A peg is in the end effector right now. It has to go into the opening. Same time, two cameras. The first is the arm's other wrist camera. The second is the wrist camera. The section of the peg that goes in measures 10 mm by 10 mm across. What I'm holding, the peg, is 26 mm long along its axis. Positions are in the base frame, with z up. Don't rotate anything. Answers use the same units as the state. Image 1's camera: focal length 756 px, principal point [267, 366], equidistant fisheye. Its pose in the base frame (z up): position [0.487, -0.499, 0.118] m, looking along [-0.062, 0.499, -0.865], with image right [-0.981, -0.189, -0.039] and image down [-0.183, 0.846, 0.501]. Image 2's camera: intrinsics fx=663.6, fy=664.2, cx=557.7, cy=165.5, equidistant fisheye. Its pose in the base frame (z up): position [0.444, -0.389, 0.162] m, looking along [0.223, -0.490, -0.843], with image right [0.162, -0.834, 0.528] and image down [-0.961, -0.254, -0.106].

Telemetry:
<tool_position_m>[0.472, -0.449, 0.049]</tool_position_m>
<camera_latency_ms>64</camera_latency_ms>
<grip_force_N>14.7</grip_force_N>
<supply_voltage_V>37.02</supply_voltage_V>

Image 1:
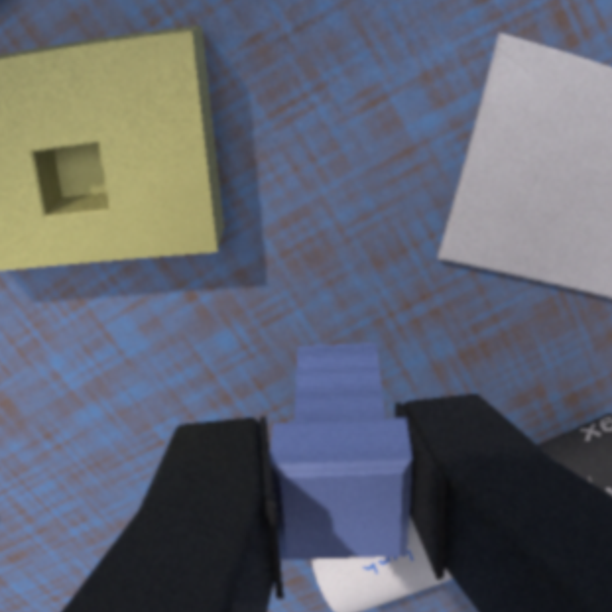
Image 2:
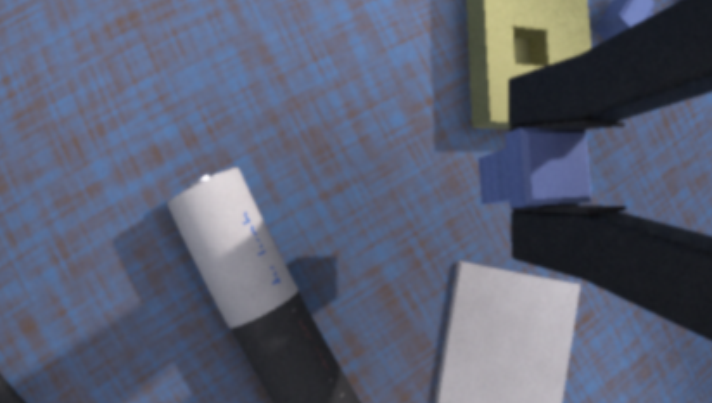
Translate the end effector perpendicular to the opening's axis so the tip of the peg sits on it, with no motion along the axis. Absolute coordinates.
[0.515, -0.461, 0.049]
